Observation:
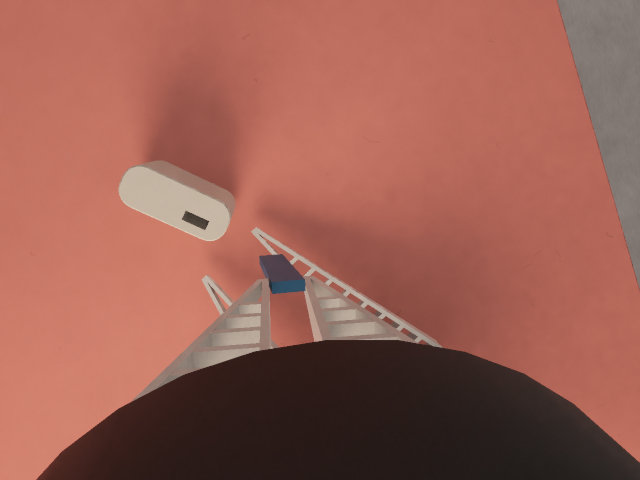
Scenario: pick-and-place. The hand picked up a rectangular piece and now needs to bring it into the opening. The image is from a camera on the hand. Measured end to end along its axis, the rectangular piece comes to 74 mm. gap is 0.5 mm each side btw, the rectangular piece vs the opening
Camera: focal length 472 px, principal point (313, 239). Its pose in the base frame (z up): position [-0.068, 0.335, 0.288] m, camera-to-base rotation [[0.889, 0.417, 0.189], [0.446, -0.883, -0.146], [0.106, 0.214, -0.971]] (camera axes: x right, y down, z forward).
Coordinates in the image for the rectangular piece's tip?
(271, 259)
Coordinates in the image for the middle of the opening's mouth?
(195, 220)
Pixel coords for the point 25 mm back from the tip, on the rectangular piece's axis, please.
(275, 266)
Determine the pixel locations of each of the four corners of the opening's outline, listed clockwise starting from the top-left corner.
(185, 210), (209, 221), (205, 230), (181, 219)
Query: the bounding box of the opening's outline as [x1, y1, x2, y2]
[181, 210, 209, 230]
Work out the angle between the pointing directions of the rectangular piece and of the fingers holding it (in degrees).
9
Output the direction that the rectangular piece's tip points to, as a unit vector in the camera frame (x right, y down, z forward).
[-0.17, -0.09, 0.98]
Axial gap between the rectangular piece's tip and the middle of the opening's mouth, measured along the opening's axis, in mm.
Can't tell exactly from nearly end-on: about 5 to 31 mm. A side view would help.
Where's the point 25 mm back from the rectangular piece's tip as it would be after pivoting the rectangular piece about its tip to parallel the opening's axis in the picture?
(272, 273)
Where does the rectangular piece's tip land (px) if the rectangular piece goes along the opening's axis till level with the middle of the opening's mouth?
(270, 254)
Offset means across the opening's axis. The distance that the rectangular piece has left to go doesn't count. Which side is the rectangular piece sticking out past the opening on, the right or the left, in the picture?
right
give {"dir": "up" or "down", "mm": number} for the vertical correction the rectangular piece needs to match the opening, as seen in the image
{"dir": "up", "mm": 19}
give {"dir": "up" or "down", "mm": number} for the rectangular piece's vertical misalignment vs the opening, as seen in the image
{"dir": "down", "mm": 19}
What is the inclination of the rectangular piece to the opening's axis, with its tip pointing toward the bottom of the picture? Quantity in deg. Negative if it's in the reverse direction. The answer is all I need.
7
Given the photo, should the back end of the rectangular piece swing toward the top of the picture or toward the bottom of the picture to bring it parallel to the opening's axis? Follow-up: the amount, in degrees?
7° down
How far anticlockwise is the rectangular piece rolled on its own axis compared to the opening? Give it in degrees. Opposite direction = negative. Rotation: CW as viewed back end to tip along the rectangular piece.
29
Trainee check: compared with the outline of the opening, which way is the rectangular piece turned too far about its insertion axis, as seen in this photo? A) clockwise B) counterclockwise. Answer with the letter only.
B
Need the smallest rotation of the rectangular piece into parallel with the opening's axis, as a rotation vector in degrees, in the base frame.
[8, 0, 0]
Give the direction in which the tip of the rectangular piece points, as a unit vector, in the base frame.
[0.00, -0.14, -0.99]
